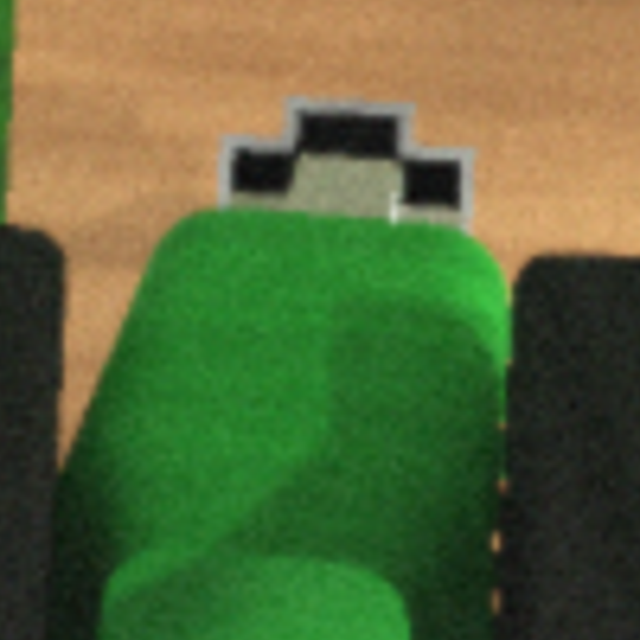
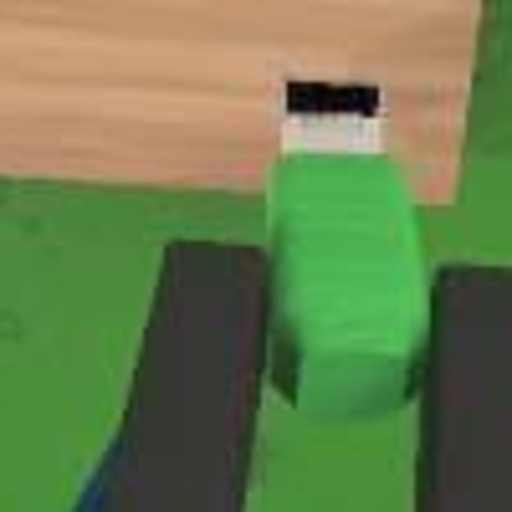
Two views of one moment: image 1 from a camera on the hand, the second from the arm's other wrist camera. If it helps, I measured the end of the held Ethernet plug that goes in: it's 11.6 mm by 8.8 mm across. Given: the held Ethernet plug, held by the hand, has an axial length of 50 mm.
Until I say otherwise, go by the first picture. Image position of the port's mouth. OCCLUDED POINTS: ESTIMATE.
[343, 220]

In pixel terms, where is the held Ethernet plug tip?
[345, 264]

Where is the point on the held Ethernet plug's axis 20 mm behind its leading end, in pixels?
[315, 397]

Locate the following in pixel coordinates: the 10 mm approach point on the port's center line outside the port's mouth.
[345, 273]

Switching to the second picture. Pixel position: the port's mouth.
[331, 107]

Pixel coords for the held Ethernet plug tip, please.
[330, 137]

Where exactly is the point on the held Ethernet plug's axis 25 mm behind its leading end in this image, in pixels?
[339, 247]

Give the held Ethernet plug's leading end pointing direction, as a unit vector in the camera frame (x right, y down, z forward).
[-0.03, -0.65, 0.76]

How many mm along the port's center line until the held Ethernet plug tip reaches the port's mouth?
8.0 mm

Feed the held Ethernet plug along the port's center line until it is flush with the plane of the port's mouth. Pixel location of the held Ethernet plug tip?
[331, 106]

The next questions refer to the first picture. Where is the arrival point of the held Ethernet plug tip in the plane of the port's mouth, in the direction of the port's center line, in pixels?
[343, 222]

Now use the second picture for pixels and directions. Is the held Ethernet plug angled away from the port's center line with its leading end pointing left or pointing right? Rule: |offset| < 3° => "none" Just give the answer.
left

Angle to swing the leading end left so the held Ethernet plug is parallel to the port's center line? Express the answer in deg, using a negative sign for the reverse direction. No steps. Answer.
-4

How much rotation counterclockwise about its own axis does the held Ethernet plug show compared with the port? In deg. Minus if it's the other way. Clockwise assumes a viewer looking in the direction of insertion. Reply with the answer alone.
0

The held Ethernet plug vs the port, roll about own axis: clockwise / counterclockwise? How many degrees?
0°

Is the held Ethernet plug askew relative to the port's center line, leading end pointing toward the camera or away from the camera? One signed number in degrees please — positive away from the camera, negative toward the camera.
1

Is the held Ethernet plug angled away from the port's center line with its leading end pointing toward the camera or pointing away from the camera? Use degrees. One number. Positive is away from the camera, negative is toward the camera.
1

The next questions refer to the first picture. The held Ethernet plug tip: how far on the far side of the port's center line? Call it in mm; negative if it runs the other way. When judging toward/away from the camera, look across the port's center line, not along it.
0.1

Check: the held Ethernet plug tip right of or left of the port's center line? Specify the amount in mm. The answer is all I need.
0.0 mm
